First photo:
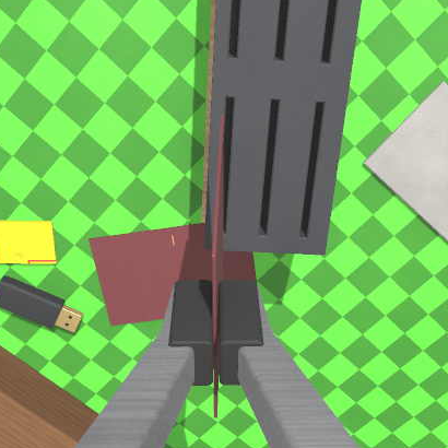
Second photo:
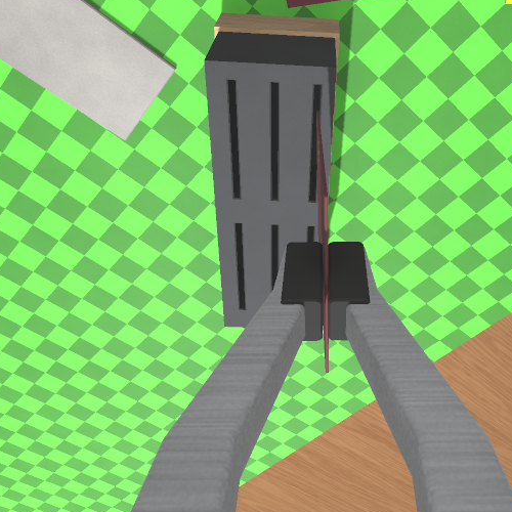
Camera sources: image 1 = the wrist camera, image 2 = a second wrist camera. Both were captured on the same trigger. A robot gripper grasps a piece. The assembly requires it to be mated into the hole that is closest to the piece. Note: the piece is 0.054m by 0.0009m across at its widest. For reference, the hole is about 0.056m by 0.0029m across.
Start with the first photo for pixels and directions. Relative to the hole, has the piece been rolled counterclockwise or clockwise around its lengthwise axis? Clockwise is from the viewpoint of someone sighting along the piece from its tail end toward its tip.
counterclockwise
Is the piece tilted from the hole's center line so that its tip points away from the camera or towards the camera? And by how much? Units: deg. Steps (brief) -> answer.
Tip at (222, 185)
50 mm back along its center line: (218, 263)
If it were straight, that would be at (224, 237)
The difference has a component of 27.3 px away from the camera
At about 3.13 px/mm, that's 27.3 / 3.13 = 8.7 mm
Its tail end leans asin(8.7 / 50) = 10° that way, so its tip points towards the camera
Answer: 10° towards
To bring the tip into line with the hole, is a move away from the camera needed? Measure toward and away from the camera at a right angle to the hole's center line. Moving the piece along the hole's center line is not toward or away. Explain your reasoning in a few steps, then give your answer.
The first photo: tip at (222, 185), hole at (225, 169)
The second photo: tip at (318, 178), hole at (314, 147)
Let g be the gap along the axis, d the offset away from the first photo's camera, and s the offset to the right in the first photo
s ≈ -1.7 mm
In the first photo it looks 5.8 mm out along the axis: 0.27 g + 0.96 d + 0.01 s = 5.8
In the second photo it looks 12.2 mm out along the axis: 0.46 g - 0.89 d + 0.08 s = 12.2
Solving: g = 25.0 mm, d = -1.0 mm
Answer: yes
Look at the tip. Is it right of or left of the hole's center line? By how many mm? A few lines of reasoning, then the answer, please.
Tip at (222, 185), hole at (225, 169)
Gap along the axis ≈ 25.1 mm
Pushed straight in, it lands at (221, 167)
Its miss has a component of 4.1 px left
Scale that way ≈ 2.48 px/mm
Offset = 4.1 / 2.48 = 1.7 mm
Answer: 1.7 mm left
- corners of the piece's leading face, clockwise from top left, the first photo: (220, 118), (223, 118), (223, 244), (221, 244)
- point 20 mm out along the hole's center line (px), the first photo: (226, 184)
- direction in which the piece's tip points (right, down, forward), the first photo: [0.02, -0.59, 0.81]
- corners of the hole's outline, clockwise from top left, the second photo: (314, 84), (321, 85), (315, 201), (309, 201)
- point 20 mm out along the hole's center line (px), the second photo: (314, 170)
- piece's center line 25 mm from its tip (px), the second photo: (320, 202)
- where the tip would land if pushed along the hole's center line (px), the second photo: (318, 149)
